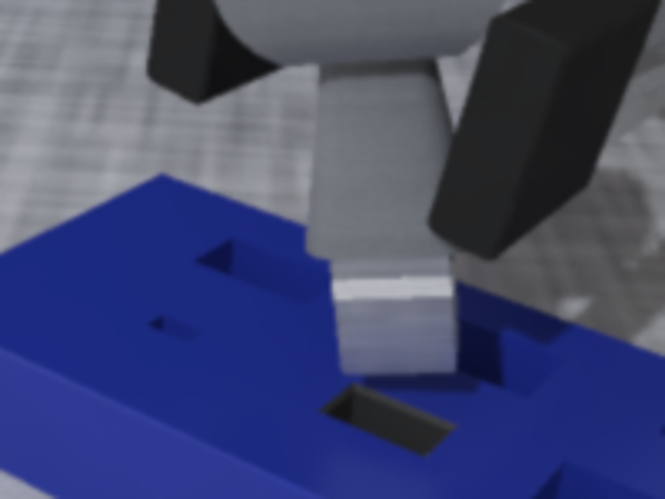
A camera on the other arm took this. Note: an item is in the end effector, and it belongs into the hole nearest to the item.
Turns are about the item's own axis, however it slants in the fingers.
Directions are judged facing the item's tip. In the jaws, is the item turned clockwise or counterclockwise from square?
Clockwise
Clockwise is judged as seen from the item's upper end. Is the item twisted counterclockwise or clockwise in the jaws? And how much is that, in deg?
25° counterclockwise
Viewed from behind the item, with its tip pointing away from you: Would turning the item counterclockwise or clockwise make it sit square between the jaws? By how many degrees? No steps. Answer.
25° clockwise
